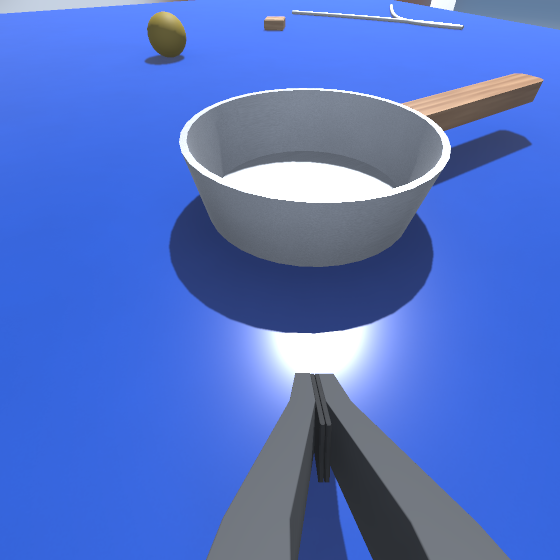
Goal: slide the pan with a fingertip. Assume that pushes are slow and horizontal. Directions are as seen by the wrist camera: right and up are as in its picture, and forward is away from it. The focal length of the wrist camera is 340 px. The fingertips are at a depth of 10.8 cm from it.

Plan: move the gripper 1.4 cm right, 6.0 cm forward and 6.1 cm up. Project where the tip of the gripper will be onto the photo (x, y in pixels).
(330, 230)

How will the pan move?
It slides along with almost no turn.

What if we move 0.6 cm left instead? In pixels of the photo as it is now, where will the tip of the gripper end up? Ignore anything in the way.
(295, 395)

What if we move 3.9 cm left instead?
(191, 395)

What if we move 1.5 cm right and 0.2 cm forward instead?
(359, 393)
